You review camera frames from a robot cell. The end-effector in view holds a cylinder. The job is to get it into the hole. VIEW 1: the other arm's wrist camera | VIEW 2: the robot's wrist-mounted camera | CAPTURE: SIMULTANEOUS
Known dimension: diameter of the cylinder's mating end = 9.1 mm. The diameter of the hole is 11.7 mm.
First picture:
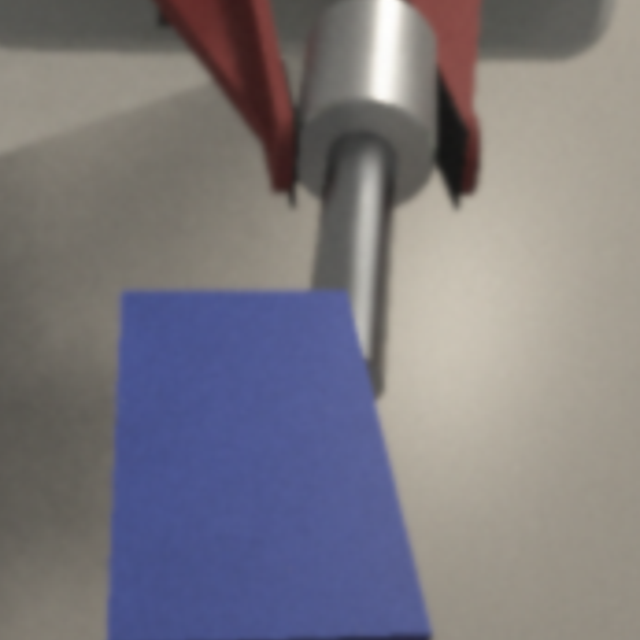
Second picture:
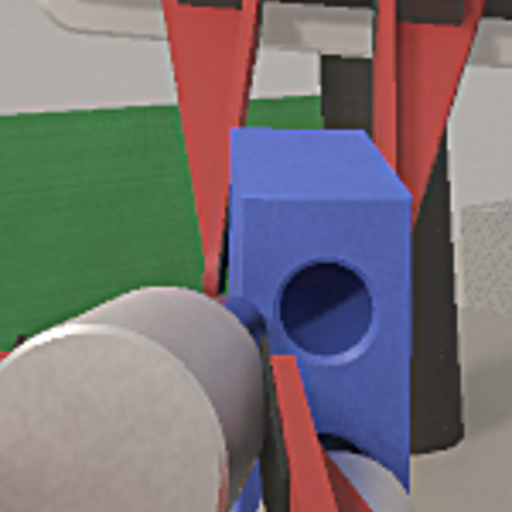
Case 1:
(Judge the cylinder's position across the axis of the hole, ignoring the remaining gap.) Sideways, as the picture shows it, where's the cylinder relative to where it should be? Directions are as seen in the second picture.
Too far left
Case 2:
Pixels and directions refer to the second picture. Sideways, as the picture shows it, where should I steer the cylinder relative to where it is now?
Further right
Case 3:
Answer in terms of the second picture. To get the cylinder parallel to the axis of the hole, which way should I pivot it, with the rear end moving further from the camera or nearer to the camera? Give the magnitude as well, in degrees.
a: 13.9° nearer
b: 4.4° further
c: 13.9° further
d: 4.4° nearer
c
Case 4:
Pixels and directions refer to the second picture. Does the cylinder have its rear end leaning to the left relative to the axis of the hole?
Yes
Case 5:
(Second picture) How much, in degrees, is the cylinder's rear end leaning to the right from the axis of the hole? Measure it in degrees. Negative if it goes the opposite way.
-7.4
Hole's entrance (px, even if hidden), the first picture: (228, 410)
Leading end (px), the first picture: (341, 382)
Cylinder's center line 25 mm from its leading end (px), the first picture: (355, 228)
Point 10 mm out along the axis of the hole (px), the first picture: (223, 352)
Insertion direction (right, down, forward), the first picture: [0.11, 0.47, -0.88]
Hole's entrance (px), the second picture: (327, 311)
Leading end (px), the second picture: (229, 334)
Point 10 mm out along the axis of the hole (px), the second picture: (336, 341)
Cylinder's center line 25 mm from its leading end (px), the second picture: (192, 370)
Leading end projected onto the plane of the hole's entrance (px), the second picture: (228, 318)
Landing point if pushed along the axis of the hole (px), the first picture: (348, 415)
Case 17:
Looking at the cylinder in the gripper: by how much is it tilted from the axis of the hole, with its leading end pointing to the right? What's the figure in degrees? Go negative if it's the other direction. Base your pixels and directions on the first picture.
-12.1
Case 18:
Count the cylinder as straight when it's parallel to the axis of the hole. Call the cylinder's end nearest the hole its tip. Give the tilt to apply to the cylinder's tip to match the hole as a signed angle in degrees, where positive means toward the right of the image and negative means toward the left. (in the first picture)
+12.1°
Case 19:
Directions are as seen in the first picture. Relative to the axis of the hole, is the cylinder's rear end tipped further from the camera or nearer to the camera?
Nearer
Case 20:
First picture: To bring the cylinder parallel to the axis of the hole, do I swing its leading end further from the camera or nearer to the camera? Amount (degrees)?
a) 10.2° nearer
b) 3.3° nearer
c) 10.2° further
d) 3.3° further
a
